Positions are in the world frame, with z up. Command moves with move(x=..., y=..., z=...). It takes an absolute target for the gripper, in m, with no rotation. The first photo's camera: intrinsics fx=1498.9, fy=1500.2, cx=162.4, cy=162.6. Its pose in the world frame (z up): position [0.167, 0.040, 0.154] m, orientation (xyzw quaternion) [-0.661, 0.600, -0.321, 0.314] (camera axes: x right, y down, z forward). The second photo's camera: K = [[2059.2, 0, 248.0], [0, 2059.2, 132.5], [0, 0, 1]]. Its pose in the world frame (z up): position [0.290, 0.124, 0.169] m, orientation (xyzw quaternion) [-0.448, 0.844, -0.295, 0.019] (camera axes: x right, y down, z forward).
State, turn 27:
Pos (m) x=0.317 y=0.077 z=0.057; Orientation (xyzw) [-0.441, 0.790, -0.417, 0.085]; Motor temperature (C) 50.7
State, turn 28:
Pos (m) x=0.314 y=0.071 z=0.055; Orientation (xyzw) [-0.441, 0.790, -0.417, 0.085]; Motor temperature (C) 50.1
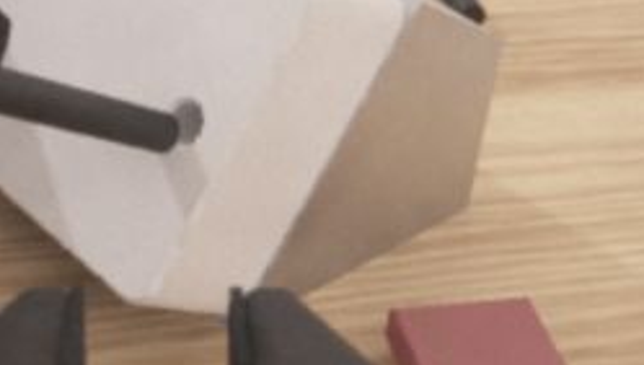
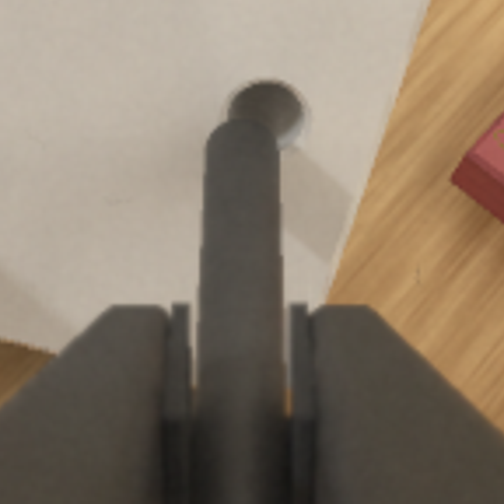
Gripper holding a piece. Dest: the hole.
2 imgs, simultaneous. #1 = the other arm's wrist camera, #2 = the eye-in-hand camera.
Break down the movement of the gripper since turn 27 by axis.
x=-0.003 y=-0.006 z=-0.002
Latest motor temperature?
50.1 C
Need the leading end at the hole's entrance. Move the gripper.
move(x=0.315, y=0.068, z=0.056)
